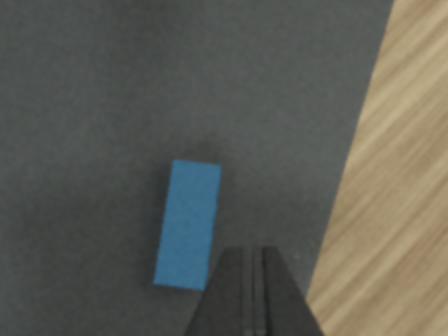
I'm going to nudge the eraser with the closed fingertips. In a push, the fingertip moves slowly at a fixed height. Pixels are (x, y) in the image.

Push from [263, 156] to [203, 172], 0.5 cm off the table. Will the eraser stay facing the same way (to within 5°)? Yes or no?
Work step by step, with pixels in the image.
In the image, it goes mostly left.
The center of mass is at [189, 223].
The push's line passes above the center of mass.
Pushing left, above the center of mass, turns it counterclockwise.
Answer: No
